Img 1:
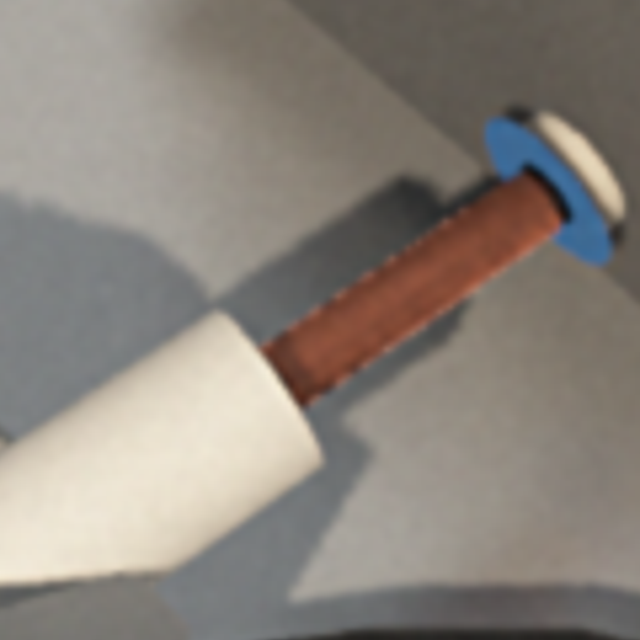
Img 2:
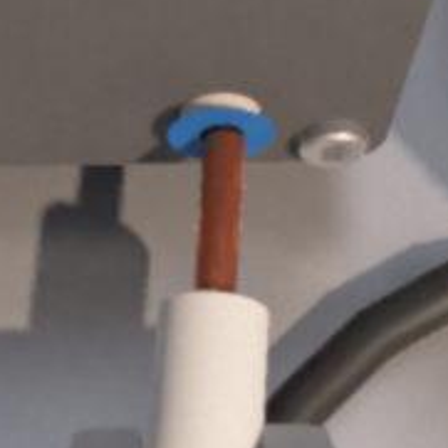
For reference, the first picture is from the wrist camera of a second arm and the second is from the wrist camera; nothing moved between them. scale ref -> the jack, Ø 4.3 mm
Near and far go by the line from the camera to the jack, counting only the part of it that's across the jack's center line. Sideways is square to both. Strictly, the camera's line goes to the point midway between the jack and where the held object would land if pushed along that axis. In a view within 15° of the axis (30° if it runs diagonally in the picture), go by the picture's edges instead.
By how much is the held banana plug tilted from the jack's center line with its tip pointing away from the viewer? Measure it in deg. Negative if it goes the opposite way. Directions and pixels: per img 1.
-2.8

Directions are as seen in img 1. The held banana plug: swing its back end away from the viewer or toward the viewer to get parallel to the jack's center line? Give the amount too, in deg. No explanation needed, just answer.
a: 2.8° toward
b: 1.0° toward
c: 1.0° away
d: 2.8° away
a

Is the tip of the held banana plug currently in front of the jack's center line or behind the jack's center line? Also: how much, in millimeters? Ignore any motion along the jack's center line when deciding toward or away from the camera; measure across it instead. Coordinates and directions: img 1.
0.5 mm in front

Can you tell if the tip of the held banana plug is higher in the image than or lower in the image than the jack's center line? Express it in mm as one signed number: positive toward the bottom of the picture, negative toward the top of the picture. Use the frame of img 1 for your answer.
+0.1

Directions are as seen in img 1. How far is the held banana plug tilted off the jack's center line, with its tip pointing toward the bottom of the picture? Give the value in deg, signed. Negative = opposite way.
+4.5

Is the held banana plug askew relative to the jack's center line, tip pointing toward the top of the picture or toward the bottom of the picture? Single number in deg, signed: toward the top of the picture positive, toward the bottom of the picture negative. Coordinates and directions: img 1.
-4.5
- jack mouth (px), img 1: [547, 192]
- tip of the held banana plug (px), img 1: [547, 195]
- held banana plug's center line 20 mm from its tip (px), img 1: [234, 411]
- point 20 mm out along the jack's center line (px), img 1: [256, 428]
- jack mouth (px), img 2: [221, 134]
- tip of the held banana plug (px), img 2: [225, 135]
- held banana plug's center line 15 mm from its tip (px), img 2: [215, 281]
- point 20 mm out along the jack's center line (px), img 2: [228, 331]
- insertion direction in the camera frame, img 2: [-0.02, -0.94, 0.35]
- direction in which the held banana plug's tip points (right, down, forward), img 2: [0.07, -0.94, 0.35]
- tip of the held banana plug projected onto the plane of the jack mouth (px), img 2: [225, 133]
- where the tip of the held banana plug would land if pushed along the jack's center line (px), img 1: [551, 192]
